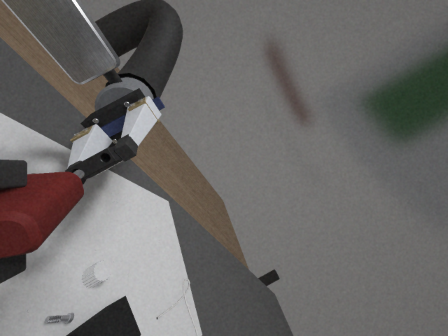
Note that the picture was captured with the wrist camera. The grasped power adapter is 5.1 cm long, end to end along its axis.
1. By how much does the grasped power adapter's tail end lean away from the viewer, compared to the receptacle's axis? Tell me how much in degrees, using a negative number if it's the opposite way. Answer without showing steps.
-8

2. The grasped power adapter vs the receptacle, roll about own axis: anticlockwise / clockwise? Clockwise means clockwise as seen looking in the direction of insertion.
clockwise

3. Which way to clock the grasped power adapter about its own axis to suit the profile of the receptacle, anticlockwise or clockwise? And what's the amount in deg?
anticlockwise, 28°

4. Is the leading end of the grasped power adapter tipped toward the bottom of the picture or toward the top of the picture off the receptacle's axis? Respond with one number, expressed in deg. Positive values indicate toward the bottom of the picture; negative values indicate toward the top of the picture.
-12

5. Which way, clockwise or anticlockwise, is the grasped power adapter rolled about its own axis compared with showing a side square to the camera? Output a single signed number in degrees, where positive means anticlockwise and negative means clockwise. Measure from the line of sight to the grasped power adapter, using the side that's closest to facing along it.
-34

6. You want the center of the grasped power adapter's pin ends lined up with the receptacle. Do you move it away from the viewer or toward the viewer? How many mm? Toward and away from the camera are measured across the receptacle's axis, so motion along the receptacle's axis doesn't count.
toward, 9.4 mm

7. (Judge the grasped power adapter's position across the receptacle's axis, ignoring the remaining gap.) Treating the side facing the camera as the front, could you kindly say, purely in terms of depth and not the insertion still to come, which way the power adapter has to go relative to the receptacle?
Toward the front
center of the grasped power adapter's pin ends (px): (57, 174)
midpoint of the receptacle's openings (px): (90, 165)
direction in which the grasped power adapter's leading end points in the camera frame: [-0.31, -0.32, 0.89]
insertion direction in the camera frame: [-0.13, -0.17, 0.98]

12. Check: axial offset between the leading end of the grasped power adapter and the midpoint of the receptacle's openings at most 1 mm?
no
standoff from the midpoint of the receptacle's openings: 12.3 mm
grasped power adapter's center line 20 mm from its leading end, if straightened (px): (19, 185)
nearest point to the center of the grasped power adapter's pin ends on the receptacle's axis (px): (76, 169)
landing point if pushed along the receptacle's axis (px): (74, 170)
